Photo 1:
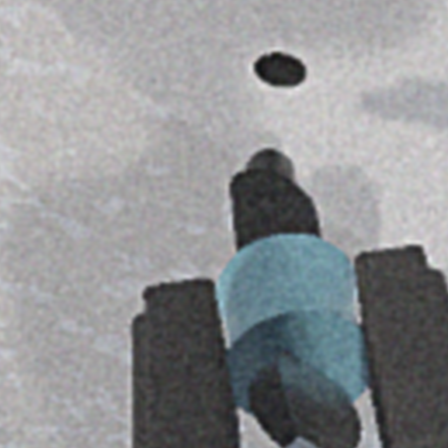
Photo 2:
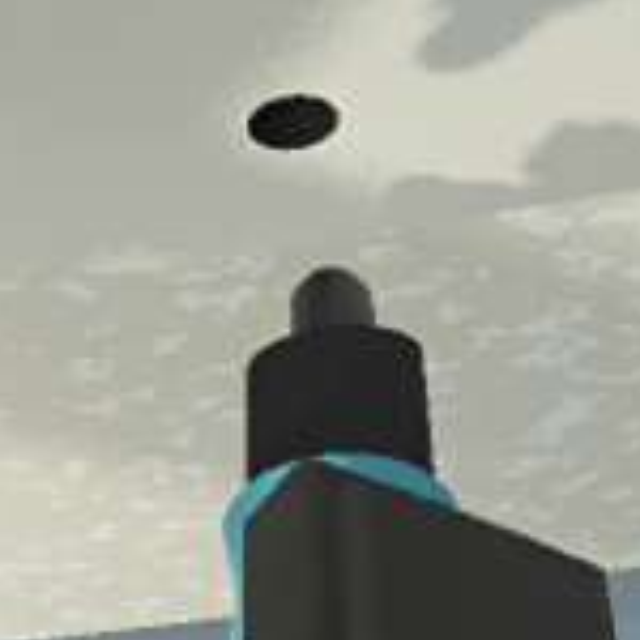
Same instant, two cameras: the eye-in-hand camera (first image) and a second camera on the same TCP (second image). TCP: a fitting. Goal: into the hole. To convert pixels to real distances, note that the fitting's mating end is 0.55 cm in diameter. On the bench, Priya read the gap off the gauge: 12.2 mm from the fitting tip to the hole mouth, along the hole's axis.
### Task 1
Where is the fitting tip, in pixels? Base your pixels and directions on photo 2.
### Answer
[330, 290]
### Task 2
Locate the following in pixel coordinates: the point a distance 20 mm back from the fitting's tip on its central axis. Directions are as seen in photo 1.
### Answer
[287, 289]
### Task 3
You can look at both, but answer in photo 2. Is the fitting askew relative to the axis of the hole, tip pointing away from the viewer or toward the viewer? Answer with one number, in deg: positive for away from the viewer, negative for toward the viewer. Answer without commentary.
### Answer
20
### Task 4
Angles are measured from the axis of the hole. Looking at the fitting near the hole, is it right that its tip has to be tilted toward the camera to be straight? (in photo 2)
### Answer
Yes
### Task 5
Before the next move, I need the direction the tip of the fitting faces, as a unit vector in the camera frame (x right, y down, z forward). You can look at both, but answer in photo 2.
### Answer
[0.00, -0.81, 0.58]
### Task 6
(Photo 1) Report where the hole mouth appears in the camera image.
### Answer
[280, 70]
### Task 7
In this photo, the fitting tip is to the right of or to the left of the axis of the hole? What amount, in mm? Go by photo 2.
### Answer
1.3 mm right
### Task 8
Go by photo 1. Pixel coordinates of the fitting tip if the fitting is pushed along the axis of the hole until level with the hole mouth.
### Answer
[282, 79]
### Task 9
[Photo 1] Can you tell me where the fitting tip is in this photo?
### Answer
[267, 163]
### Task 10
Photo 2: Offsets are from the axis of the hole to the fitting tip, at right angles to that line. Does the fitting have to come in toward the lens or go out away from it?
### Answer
in
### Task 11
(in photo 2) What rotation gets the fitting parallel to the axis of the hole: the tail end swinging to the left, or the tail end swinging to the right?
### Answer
Right
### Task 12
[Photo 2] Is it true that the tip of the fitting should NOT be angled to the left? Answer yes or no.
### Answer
no
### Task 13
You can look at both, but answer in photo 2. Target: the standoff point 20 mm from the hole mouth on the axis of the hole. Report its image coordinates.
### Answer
[322, 398]
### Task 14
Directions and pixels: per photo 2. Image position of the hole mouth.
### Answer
[293, 123]
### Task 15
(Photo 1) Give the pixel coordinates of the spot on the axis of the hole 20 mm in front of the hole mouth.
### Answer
[255, 214]
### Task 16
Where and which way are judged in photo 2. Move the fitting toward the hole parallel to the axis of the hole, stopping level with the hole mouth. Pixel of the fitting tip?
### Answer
[312, 128]
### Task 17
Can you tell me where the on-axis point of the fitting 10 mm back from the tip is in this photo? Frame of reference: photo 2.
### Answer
[335, 403]
